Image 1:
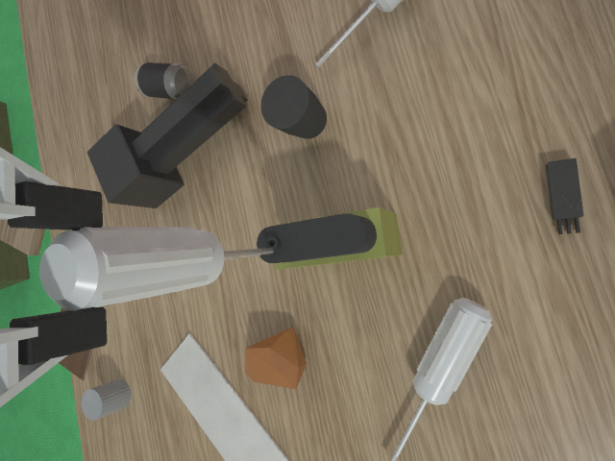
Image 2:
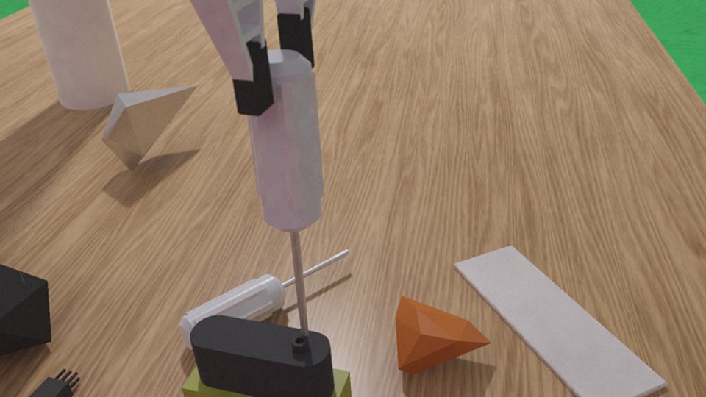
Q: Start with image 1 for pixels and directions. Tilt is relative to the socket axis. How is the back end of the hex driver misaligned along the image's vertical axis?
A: Tilted down

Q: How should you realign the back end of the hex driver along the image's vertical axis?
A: Tilt it up

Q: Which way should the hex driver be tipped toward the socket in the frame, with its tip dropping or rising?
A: dropping

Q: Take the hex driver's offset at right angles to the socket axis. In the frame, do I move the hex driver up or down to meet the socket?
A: up
